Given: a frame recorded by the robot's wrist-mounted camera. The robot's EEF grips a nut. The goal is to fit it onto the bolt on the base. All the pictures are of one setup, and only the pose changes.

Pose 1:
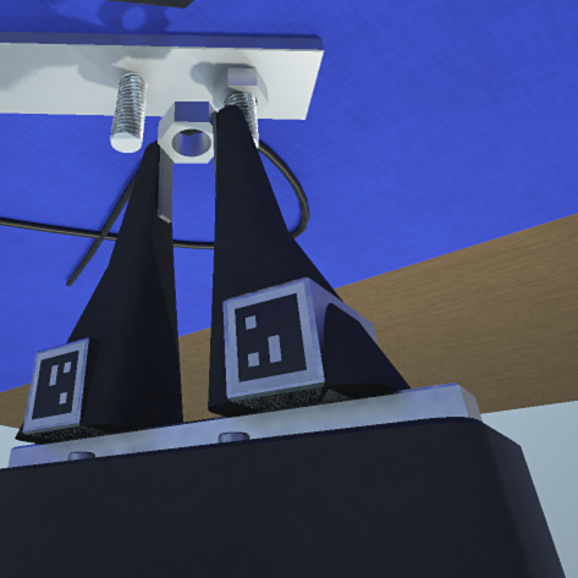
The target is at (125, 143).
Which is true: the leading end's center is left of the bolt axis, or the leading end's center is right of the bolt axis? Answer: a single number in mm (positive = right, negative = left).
18.7
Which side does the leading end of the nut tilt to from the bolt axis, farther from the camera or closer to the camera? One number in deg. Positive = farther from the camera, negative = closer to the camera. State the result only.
4
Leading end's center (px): (191, 121)
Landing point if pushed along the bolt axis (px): (191, 116)

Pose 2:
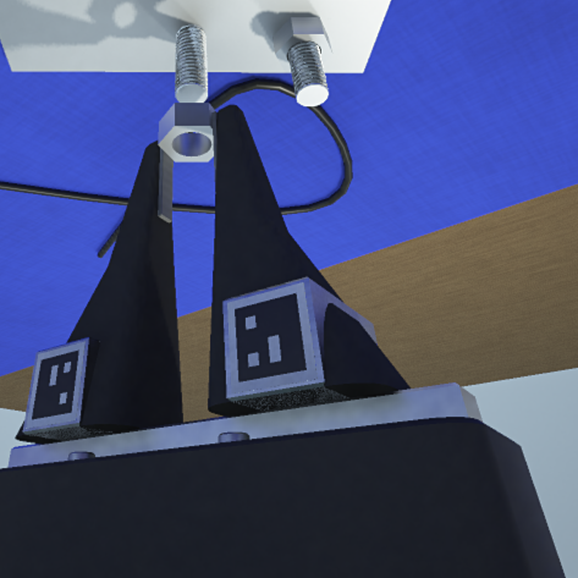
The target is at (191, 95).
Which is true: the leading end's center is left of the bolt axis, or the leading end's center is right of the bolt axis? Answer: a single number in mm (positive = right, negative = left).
0.0
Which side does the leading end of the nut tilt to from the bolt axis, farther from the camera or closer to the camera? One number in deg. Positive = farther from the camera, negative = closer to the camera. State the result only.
0
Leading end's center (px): (191, 121)
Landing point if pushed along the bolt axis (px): (191, 95)

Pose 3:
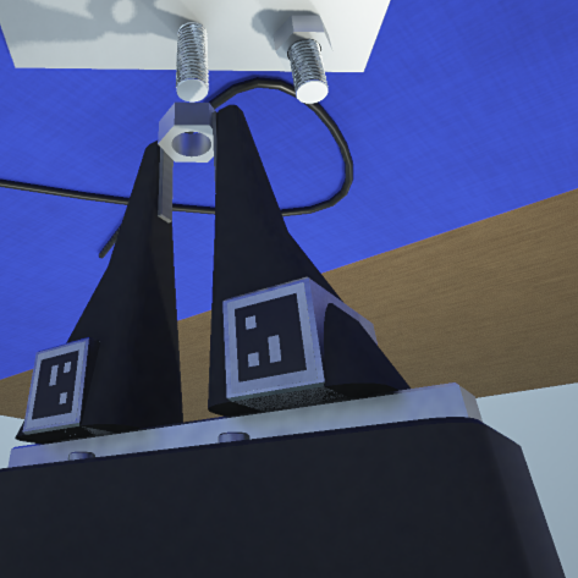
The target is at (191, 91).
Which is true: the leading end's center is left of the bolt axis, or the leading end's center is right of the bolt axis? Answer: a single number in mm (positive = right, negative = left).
0.0
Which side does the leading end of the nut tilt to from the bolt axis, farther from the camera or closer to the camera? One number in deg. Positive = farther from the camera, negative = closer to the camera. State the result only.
0
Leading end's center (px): (191, 121)
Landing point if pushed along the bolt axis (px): (191, 91)

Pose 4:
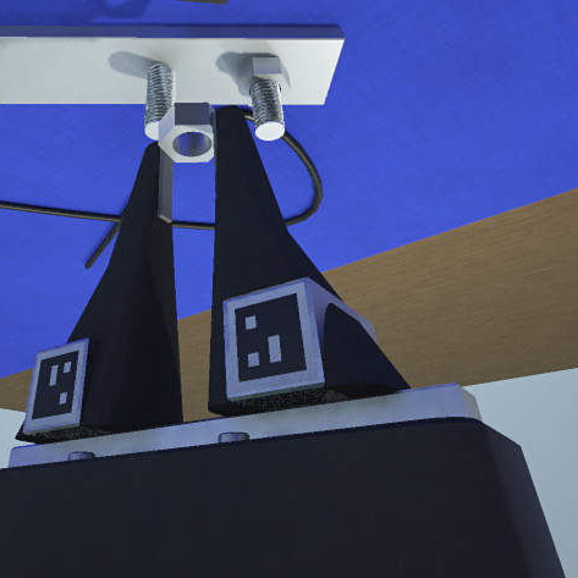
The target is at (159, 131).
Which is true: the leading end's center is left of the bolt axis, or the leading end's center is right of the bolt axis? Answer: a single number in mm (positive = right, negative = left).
9.5
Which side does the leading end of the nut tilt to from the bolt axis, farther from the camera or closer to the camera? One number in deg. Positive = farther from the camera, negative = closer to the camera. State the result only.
1
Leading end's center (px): (191, 121)
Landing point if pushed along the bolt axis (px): (190, 94)

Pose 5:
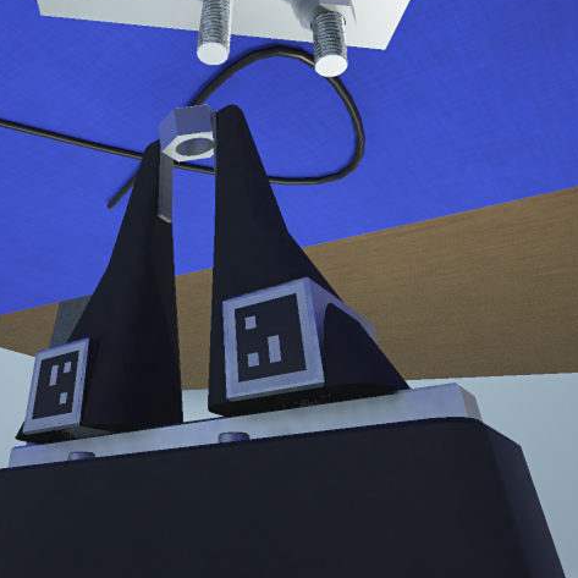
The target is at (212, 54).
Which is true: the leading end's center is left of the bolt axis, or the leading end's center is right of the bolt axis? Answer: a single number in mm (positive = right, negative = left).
-4.4
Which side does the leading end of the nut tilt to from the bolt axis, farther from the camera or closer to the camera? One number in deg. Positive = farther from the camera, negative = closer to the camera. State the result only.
-7
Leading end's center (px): (190, 120)
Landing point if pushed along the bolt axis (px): (197, 60)

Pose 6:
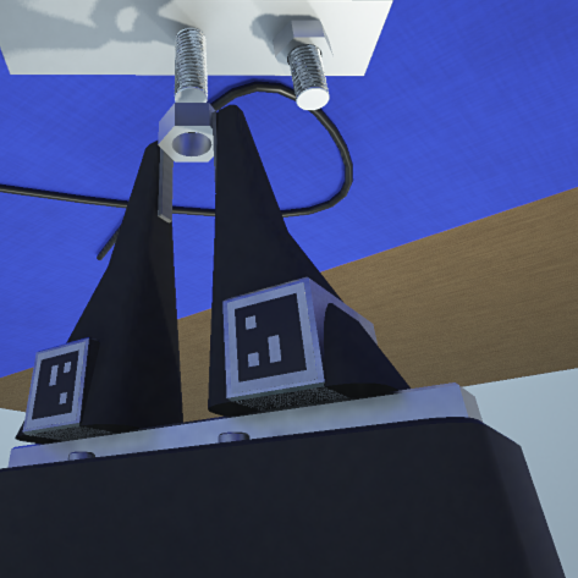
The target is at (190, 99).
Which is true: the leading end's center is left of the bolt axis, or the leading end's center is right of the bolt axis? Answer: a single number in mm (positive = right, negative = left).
0.1
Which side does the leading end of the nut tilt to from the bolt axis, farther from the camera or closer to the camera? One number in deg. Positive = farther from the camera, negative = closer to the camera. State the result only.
0
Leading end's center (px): (191, 121)
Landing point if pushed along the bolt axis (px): (191, 99)

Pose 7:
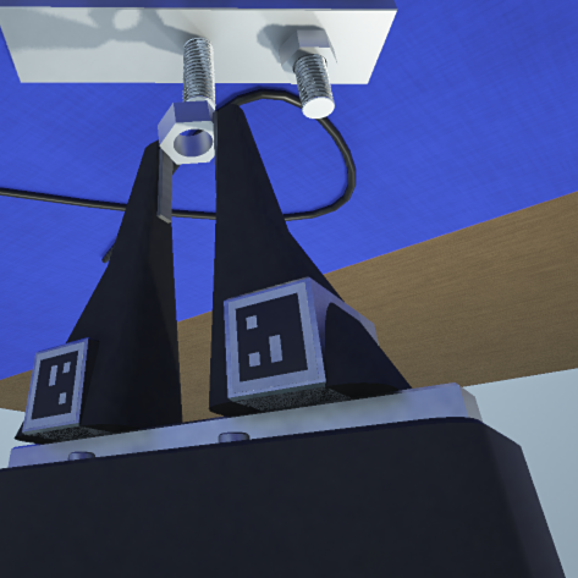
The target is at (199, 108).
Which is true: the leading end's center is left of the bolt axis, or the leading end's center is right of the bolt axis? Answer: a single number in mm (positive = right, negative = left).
-2.8
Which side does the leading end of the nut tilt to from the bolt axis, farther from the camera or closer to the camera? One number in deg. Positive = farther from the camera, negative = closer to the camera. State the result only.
6
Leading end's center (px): (190, 122)
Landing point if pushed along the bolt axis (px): (189, 100)

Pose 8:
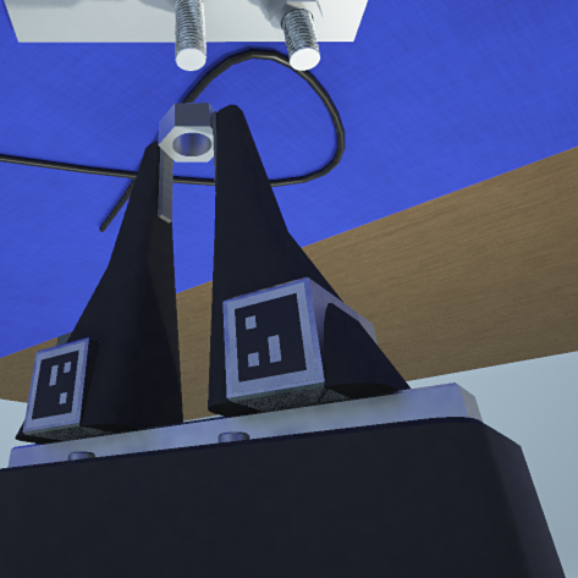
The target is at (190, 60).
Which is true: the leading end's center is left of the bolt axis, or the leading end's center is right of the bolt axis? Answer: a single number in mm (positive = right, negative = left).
-0.2
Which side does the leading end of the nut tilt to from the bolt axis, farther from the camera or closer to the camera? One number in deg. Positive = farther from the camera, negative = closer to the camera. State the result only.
0
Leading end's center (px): (191, 121)
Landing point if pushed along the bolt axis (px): (190, 59)
